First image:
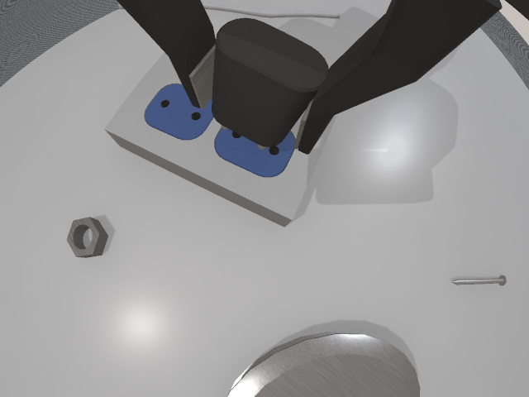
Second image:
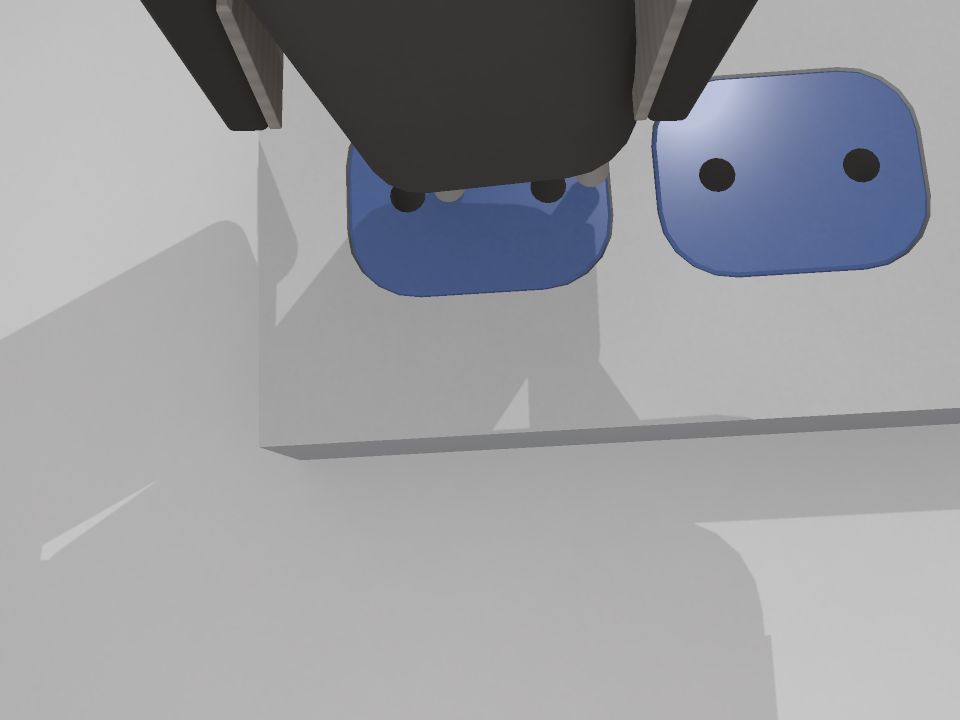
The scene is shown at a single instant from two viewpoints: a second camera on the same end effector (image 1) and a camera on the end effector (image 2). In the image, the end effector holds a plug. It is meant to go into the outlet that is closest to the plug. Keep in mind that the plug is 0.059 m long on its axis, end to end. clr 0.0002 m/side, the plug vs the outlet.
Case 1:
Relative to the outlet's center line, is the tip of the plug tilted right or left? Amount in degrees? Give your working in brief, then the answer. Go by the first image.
Tip at [243, 135]
50 mm back along its center line: [266, 70]
If it were straight, that would be at [246, 57]
The difference has a component of 21.1 px right
At about 3.45 px/mm, that's 21.1 / 3.45 = 6.1 mm
Its tail end leans asin(6.1 / 50) = 7° that way, so its tip points left
Final answer: 7° left

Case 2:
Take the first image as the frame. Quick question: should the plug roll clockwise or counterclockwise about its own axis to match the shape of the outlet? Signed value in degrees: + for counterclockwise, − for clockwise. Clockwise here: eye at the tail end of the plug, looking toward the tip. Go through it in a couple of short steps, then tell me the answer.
Across its tip, its midline runs from [221, 123] to [266, 147]
Matched to the outlet, that would run from [221, 124] to [266, 147]
So it's rolled about 1° clockwise
Final answer: 1

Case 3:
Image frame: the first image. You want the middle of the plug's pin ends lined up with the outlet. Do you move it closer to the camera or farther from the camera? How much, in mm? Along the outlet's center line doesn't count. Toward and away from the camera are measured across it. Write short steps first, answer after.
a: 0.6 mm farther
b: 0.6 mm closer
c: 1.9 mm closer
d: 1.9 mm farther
The first image: tip at [243, 135], outlet at [255, 141]
The second image: tip at [520, 180], outlet at [477, 190]
Let g be the gap along the axis, d the offset away from the first image's camera, and s the offset to the right in the first image
s ≈ -5.4 mm
In the first image it looks 2.3 mm out along the axis: 0.45 g + 0.89 d + 0.04 s = 2.3
In the second image it looks 0.6 mm out along the axis: 0.38 g - 0.88 d - 0.29 s = 0.6
Solving: g = 1.8 mm, d = 1.9 mm
Final answer: c

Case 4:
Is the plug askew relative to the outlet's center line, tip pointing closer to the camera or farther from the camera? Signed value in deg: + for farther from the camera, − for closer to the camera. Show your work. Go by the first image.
If it were straight, the plug would be seen about 28° from end-on
It's seen about 24° from end-on
Its tail end leans 28 - 24 = 4° closer to the camera, so its tip points farther from the camera
Final answer: 4
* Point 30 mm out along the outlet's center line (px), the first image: [259, 104]
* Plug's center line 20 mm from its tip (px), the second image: [493, 108]
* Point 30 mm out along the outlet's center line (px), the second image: [462, 78]
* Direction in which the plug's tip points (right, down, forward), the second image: [0.19, 0.21, 0.96]
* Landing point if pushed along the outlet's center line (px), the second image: [520, 185]
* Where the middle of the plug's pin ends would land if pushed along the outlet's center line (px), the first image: [243, 137]

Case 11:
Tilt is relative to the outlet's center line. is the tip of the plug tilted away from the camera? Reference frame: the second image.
no

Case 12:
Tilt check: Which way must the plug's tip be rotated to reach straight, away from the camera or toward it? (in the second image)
The tip must be rotated 2° away from the camera.
